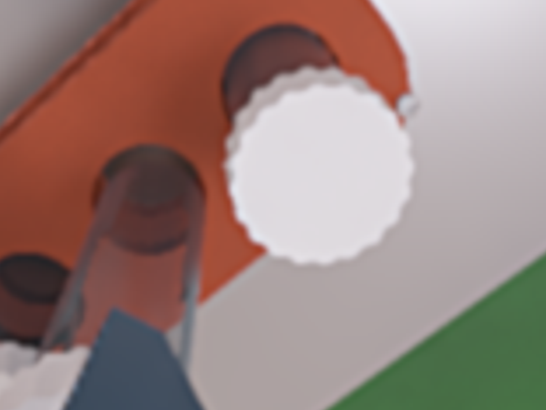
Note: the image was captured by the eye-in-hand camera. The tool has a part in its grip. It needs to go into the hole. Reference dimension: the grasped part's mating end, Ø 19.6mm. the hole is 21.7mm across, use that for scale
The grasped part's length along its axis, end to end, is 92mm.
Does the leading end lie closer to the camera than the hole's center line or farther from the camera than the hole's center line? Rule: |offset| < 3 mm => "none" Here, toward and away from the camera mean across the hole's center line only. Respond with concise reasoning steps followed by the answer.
Leading end at (153, 213), hole at (149, 201)
Gap along the axis ≈ 5.3 mm
Pushed straight in, it lands at (153, 203)
Its miss has a component of 2.4 px farther from the camera
Scale that way ≈ 5.18 px/mm
Offset = 2.4 / 5.18 = 0.5 mm
Answer: none

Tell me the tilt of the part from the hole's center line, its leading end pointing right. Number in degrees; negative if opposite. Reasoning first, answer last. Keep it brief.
Leading end at (153, 213)
30 mm back along its center line: (138, 274)
If it were straight, that would be at (152, 279)
The difference has a component of 14.6 px left
At about 6.36 px/mm, that's 14.6 / 6.36 = 2.3 mm
Its back end leans asin(2.3 / 30) = 4° that way, so its leading end points right
Answer: 4

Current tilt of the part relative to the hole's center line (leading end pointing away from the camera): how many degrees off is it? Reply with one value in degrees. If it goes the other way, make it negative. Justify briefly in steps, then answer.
Leading end at (153, 213)
30 mm back along its center line: (138, 274)
If it were straight, that would be at (152, 279)
The difference has a component of 4.1 px closer to the camera
At about 5.91 px/mm, that's 4.1 / 5.91 = 0.7 mm
Its back end leans asin(0.7 / 30) = 1° that way, so its leading end points farther from the camera
Answer: 1
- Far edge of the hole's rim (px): (148, 255)
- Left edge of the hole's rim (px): (91, 200)
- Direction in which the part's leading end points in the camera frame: [0.05, -0.50, 0.86]
